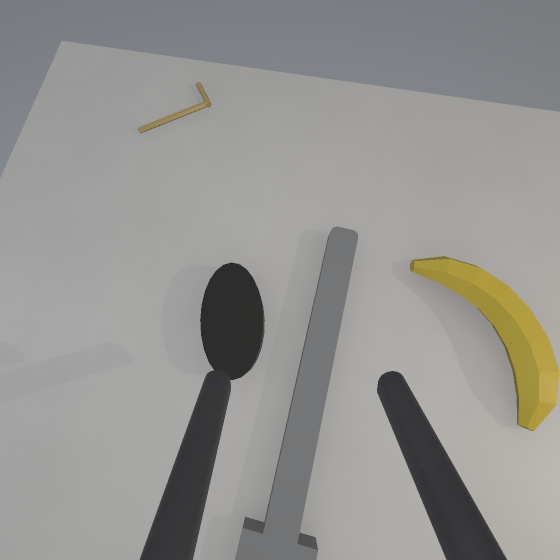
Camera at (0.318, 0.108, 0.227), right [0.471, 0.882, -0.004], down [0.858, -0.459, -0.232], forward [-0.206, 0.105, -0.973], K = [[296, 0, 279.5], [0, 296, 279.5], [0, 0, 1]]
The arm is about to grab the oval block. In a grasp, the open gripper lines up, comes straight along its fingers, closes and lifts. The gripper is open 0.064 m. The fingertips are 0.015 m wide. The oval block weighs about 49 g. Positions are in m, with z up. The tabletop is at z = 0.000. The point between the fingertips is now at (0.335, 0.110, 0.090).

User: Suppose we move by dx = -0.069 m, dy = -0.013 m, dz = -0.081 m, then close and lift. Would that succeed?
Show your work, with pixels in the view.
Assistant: Open fingertips: (193, 294) and (279, 294)
Their height above the table: 0.010 m
Way in: clear.
The fingers overlap it by 0.017 m from their tips.
Width at the pads: 0.042 m
Once gripped, the pads press on it about 10° from head-on.
Weight: about 49 g
Center of mass: (233, 320)
The pads can hold that.
Answer: Yes.

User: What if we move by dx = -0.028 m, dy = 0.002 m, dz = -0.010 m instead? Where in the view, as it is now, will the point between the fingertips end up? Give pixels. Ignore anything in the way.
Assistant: (279, 325)

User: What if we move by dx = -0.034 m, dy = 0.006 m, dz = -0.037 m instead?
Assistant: (279, 317)
